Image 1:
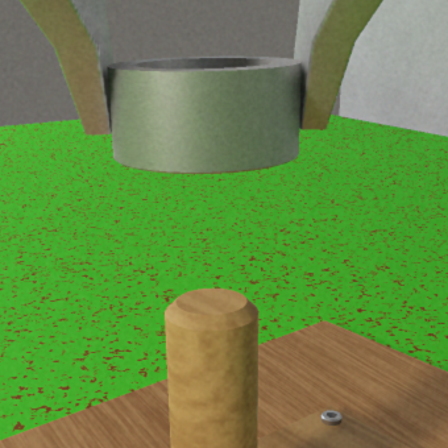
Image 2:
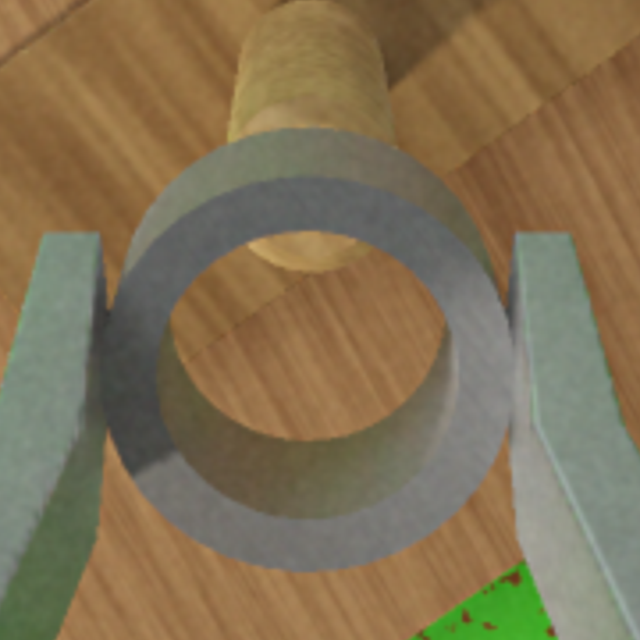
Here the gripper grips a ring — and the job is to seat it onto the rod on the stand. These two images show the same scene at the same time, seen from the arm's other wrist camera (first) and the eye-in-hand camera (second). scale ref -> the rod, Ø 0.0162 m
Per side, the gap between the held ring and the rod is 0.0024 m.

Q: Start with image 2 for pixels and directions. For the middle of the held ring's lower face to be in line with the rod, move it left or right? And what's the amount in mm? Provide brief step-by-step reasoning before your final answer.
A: Leading end at (307, 309), rod at (312, 191)
Gap along the axis ≈ 25.4 mm
Pushed straight on, it lands at (307, 211)
Its miss has a component of 4.6 px left
Scale that way ≈ 11.31 px/mm
Offset = 4.6 / 11.31 = 0.4 mm
So: Right, 0.4 mm
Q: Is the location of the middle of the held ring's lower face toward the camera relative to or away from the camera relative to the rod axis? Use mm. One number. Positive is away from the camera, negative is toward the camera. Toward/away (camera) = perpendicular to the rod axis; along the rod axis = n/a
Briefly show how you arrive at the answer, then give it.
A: Image 2: leading end at (307, 309), rod at (312, 191)
Image 1: leading end at (206, 154), rod at (211, 300)
Let g be the gap along the axis, d the offset away from image 2's camera, and s the offset to the right in image 2
s ≈ -0.4 mm
In image 2 it looks 8.9 mm out along the axis: 0.28 g + 0.96 d = 8.9
In image 1 it looks 22.8 mm out along the axis: 0.93 g - 0.37 d + 0.01 s = 22.8
Solving: g = 25.3 mm, d = 1.9 mm
So: 1.9
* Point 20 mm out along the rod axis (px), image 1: (209, 185)
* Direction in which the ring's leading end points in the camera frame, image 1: [0.02, 0.92, 0.38]
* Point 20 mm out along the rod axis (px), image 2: (312, 263)
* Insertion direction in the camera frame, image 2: [0.00, -0.16, 0.99]
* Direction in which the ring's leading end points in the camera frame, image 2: [0.00, -0.16, 0.99]
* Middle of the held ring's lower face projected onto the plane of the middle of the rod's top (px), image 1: (209, 305)
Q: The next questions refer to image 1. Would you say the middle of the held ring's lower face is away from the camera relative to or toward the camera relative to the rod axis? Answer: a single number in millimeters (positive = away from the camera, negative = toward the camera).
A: -1.9
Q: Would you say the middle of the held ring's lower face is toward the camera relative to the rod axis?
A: Yes
